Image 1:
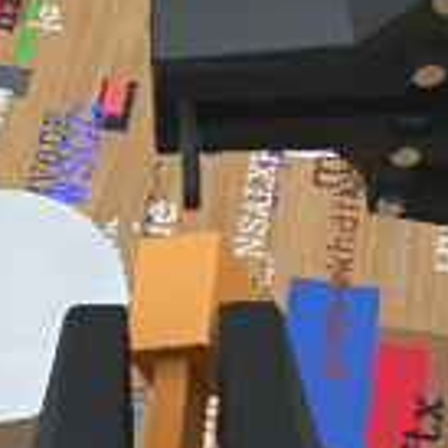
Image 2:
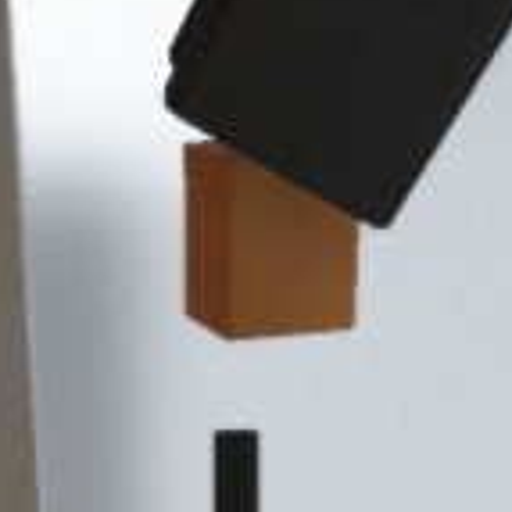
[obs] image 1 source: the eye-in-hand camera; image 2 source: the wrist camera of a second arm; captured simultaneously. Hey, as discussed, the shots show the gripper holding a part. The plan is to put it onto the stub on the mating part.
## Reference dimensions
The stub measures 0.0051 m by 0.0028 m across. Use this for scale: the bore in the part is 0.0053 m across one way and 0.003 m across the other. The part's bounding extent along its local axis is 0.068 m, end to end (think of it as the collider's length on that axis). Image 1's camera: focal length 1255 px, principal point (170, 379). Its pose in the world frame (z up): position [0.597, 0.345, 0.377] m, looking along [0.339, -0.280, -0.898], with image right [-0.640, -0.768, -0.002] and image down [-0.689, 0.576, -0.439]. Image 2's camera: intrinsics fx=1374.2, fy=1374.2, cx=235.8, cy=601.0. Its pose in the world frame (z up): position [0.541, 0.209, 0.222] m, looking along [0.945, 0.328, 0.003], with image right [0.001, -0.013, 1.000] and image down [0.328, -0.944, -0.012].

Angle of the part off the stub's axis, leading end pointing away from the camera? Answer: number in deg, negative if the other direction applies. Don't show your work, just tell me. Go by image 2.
-7.9
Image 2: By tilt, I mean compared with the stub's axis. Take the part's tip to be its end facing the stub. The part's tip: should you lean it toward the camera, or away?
away
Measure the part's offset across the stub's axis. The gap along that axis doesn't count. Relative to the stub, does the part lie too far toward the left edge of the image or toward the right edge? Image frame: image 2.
It lies too far toward the right edge.
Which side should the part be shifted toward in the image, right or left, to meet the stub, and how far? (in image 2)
Left, 3.3 mm
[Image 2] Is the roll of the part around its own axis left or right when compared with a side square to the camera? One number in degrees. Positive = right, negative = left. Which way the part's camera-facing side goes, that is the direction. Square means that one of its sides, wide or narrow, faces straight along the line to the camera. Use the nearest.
24.2
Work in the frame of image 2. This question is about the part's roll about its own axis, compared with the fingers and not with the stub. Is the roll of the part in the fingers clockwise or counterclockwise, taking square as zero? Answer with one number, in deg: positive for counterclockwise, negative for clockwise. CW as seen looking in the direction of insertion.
21.5
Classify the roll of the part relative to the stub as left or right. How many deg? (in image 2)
Right, 22.7 deg
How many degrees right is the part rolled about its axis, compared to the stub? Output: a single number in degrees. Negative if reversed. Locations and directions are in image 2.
22.7
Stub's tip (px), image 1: (192, 201)
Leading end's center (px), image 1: (196, 263)
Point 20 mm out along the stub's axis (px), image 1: (197, 320)
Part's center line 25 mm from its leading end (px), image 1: (177, 423)
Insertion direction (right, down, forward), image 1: [-0.03, -0.89, 0.45]
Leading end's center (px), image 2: (268, 322)
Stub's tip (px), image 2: (236, 434)
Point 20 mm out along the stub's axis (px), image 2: (236, 253)
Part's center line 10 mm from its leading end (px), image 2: (270, 223)
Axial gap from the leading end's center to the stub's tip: 12.7 mm
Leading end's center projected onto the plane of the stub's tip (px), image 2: (267, 434)
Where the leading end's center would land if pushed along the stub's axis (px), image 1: (193, 188)
